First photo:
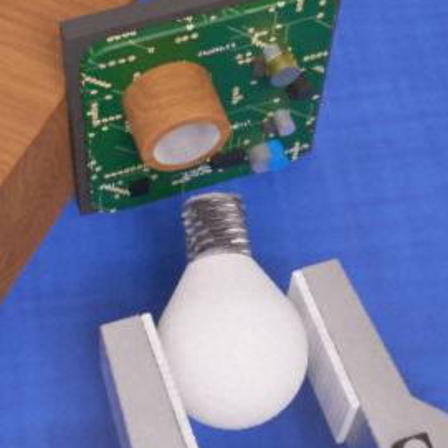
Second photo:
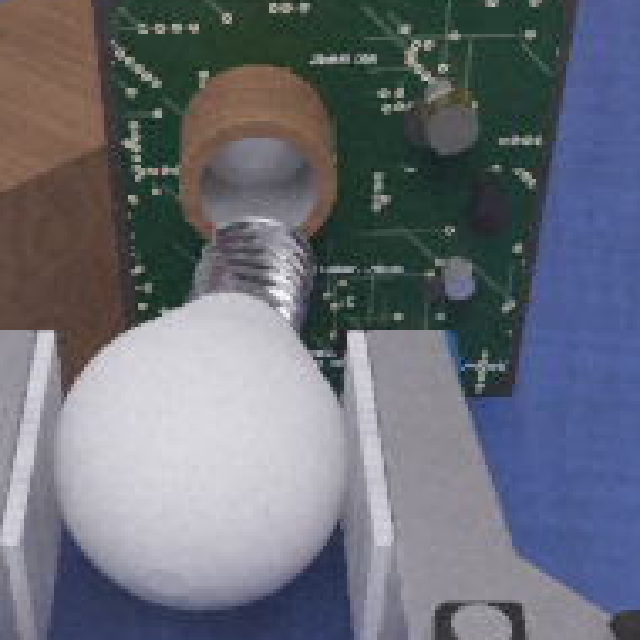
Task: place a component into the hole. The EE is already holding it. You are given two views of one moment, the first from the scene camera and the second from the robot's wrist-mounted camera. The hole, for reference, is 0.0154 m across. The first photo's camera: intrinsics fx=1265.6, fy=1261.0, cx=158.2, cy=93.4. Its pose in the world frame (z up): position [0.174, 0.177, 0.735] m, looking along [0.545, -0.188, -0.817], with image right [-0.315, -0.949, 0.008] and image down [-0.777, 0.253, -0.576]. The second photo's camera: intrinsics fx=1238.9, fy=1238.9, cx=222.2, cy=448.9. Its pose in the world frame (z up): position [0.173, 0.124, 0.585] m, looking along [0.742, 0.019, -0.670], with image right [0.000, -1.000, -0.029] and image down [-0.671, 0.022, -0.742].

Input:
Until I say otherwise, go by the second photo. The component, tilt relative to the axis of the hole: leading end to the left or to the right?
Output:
Right
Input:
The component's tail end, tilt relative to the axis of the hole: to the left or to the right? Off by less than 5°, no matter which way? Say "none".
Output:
Left
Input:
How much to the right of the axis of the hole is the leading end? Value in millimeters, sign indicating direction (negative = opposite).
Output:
+0.1
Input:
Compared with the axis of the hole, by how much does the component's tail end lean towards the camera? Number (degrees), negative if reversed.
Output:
-8
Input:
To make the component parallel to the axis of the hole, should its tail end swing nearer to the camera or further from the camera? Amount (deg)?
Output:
Nearer, 8°
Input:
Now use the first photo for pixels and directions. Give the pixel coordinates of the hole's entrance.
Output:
(187, 144)
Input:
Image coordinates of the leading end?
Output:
(212, 203)
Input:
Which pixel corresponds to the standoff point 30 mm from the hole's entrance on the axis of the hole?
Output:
(234, 259)
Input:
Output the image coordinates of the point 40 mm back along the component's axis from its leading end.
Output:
(235, 389)
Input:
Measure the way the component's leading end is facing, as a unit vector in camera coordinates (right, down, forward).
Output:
[-0.10, -0.89, 0.45]
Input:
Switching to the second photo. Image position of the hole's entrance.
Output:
(257, 191)
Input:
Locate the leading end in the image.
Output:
(260, 257)
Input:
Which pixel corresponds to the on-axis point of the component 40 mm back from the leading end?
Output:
(184, 521)
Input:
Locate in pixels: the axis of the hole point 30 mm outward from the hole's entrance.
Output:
(263, 329)
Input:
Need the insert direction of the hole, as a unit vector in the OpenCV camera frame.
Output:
[0.00, -0.67, 0.74]
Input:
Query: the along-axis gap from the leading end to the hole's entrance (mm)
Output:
16.2 mm
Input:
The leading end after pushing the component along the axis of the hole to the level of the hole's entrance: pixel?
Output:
(257, 188)
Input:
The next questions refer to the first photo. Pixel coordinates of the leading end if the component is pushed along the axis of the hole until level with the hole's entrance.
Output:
(187, 142)
